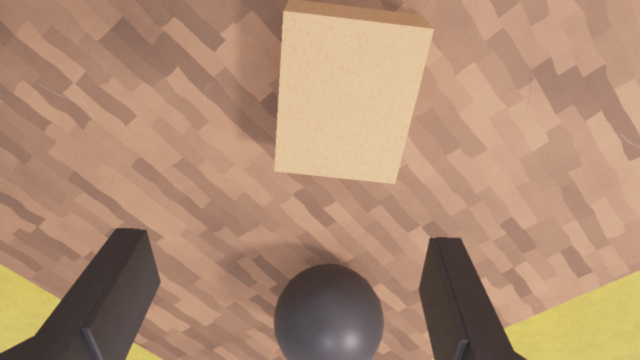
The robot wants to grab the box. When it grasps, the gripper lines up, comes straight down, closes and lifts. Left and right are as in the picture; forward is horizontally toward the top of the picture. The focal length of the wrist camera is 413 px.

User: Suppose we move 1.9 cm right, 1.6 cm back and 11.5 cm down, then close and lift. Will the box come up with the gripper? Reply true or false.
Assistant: true
